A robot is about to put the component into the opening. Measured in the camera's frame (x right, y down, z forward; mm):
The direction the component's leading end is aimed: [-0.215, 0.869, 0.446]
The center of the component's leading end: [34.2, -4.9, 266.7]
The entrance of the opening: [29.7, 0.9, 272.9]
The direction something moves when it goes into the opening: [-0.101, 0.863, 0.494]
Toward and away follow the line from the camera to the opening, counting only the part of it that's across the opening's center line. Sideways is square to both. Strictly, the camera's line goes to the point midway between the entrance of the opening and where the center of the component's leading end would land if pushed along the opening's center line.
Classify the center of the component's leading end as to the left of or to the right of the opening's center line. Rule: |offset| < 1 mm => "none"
right
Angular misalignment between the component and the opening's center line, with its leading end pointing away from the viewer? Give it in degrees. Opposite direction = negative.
-4
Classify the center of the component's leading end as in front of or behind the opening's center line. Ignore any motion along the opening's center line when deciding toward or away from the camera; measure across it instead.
in front
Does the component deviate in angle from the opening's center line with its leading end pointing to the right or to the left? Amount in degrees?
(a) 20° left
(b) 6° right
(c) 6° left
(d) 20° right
c
